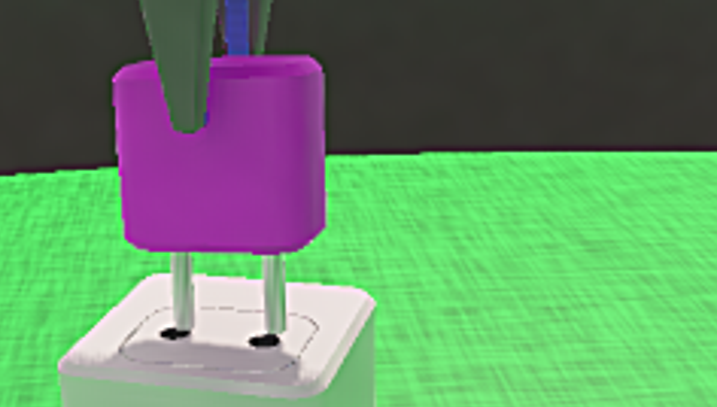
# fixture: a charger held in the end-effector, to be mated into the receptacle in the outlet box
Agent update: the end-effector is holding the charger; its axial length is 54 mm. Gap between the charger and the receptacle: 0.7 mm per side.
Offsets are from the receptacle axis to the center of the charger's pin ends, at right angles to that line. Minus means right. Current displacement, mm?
-2 mm

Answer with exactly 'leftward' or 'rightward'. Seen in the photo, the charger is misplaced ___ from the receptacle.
rightward

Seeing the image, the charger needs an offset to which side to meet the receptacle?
The left

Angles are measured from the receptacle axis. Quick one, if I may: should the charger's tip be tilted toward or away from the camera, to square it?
Away

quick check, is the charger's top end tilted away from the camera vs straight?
yes

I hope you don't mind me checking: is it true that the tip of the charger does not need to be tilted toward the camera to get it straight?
Yes
